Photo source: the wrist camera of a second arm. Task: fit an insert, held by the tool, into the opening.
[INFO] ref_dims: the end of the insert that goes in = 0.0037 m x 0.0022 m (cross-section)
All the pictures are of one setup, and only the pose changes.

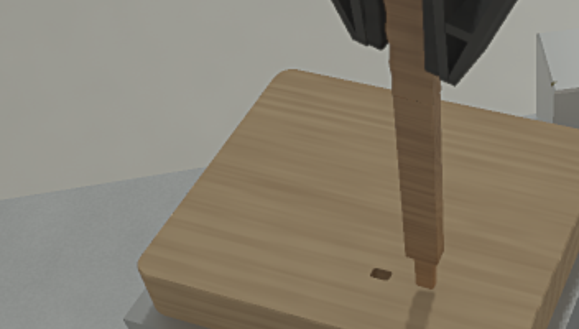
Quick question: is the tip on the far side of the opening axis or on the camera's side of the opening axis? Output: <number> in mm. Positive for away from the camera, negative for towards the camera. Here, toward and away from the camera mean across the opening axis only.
-5
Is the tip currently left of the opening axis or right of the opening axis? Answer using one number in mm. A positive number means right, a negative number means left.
+8
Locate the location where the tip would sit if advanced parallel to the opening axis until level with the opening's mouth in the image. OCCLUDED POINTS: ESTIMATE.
(426, 287)
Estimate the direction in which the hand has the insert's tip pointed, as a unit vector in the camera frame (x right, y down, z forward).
[-0.02, 0.50, 0.87]
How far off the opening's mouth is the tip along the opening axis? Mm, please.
1 mm

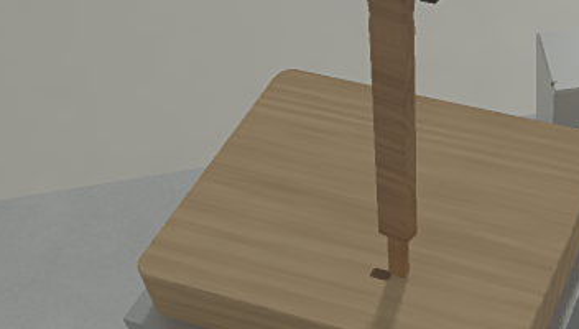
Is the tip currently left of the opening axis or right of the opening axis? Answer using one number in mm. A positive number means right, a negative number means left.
+3
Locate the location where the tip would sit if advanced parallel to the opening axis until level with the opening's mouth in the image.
(399, 273)
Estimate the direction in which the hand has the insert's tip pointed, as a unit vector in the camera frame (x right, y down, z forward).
[-0.03, 0.68, 0.73]
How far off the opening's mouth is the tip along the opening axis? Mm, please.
0 mm

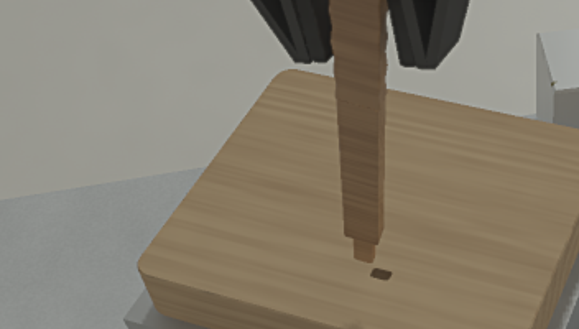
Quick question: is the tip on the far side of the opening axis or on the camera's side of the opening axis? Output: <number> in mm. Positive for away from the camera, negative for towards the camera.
-1
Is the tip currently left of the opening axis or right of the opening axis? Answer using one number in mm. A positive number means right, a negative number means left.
-2
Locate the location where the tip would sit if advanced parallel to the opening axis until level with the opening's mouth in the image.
(369, 281)
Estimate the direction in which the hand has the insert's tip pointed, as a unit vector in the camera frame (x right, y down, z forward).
[-0.09, 0.36, 0.93]
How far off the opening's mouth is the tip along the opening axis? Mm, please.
7 mm

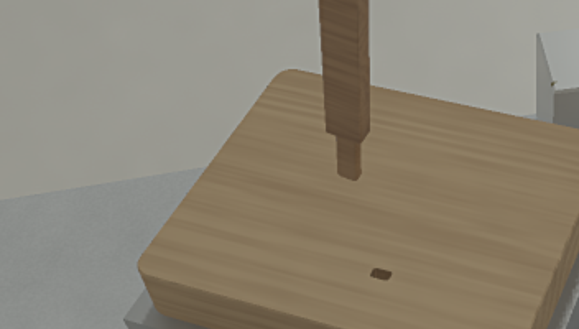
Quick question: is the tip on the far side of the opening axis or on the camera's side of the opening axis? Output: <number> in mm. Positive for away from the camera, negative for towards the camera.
-3
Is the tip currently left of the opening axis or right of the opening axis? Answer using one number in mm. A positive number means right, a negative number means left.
-2
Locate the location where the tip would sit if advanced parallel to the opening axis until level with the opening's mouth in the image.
(370, 287)
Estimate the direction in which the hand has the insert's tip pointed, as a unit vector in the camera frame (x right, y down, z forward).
[-0.08, 0.57, 0.82]
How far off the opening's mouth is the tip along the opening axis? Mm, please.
29 mm

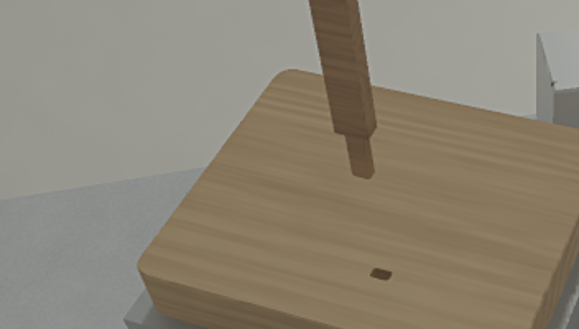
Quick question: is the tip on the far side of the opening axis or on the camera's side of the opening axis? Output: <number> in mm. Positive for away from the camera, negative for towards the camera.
0
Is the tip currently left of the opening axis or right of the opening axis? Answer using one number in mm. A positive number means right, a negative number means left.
0
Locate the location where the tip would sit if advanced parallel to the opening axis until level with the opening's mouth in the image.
(381, 274)
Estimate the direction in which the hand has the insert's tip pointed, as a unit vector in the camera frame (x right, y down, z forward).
[0.04, 0.60, 0.80]
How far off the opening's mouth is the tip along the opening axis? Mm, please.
26 mm

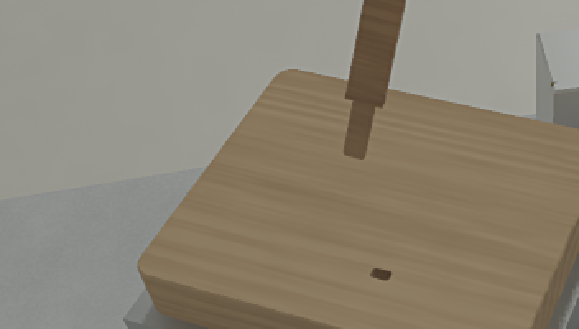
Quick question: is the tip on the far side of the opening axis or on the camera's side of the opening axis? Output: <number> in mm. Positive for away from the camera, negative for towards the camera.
-1
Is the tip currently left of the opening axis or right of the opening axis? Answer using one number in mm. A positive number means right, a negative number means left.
-1
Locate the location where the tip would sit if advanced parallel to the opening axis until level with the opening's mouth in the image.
(376, 279)
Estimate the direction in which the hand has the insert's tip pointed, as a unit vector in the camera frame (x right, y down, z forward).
[-0.25, 0.81, 0.54]
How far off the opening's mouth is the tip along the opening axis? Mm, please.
31 mm

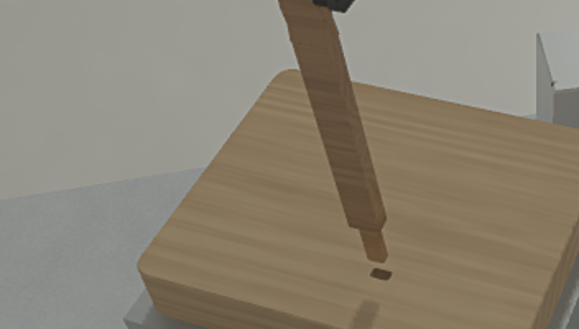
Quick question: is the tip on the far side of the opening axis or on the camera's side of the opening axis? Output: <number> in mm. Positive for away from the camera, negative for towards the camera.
0
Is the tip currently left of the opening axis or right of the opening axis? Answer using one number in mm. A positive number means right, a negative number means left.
0
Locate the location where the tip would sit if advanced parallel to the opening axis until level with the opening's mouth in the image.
(381, 274)
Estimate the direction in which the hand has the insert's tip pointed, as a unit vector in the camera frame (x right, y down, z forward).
[0.11, 0.57, 0.81]
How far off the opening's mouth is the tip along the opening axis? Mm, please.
5 mm

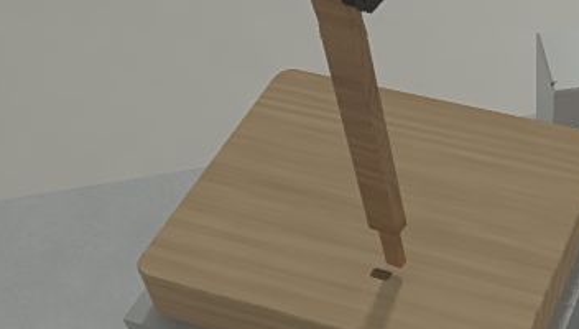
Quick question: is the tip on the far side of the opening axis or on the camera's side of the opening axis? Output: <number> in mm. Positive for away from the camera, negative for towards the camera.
+1
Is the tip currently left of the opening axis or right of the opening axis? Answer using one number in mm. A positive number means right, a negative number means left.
+3
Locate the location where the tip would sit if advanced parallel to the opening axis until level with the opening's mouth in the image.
(397, 268)
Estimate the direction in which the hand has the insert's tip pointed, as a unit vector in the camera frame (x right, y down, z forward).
[0.10, 0.62, 0.78]
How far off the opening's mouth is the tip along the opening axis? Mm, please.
2 mm
